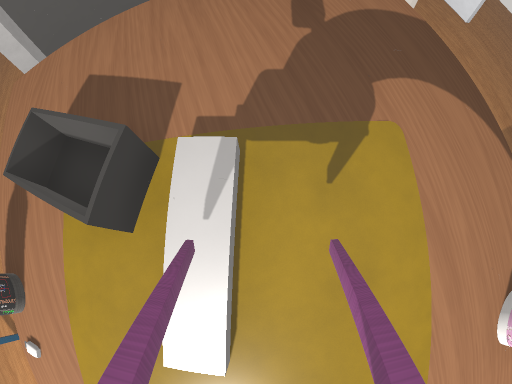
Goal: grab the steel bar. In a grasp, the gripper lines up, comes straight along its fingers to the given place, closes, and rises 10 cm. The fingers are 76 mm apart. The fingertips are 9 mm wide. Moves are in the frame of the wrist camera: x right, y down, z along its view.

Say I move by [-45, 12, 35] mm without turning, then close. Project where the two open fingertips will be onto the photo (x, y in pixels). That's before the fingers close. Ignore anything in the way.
[149, 248] and [251, 252]

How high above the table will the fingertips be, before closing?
9 mm

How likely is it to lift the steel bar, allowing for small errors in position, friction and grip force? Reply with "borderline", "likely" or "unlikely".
likely
